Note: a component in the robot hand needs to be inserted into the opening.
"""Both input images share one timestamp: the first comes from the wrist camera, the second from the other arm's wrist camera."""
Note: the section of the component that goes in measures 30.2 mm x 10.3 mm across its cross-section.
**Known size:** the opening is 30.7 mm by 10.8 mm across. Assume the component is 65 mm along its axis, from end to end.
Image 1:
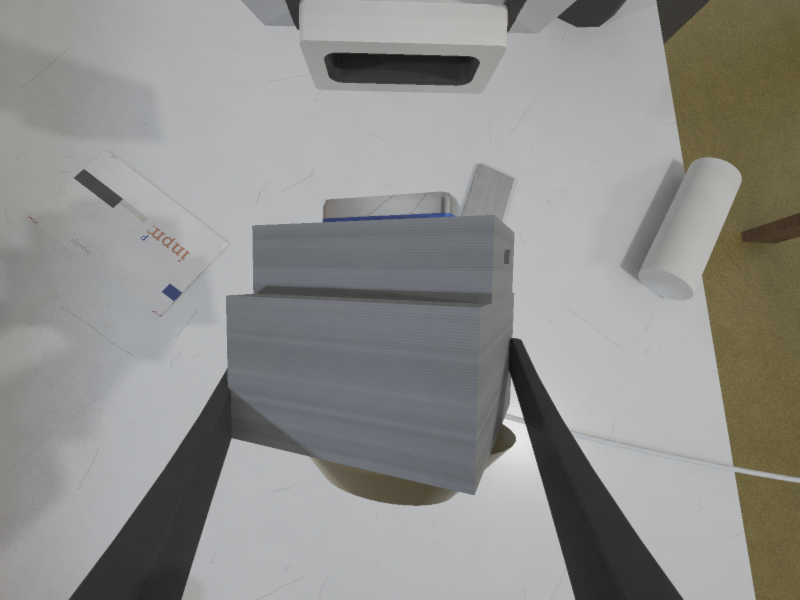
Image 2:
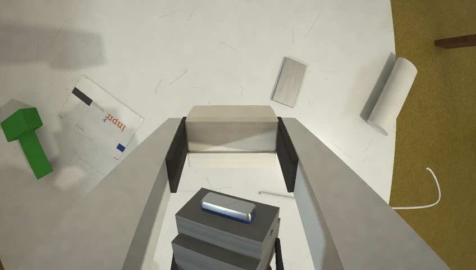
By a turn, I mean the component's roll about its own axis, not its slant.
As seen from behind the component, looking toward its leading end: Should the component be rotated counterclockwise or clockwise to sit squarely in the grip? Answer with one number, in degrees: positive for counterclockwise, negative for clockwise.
-25

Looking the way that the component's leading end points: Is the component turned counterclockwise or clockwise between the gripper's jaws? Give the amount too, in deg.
counterclockwise, 25°

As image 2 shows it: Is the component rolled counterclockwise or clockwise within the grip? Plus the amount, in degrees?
clockwise, 25°
